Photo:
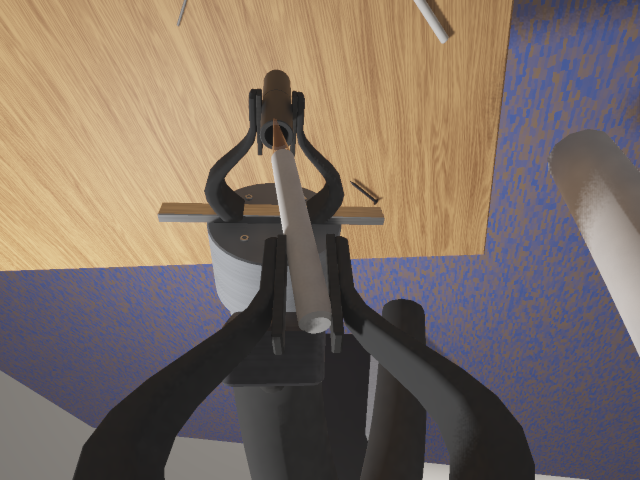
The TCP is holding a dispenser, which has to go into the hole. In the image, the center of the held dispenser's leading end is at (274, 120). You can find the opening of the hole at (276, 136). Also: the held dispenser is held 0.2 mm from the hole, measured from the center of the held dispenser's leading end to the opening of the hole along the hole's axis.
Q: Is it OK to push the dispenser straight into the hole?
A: No. Tilt the dispenser's rear end 5.8 deg left, pivoting on its tip. Shift the dispenser 7 mm away from the camera. Then push it straight in.
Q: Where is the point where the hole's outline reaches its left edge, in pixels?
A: (264, 135)
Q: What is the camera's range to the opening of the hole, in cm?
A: 16.3 cm
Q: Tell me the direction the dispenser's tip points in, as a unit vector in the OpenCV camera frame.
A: [-0.19, -0.69, 0.70]
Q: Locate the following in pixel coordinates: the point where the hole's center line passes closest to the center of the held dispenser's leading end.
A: (276, 136)
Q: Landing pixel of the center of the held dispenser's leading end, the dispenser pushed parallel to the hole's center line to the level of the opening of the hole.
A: (274, 119)
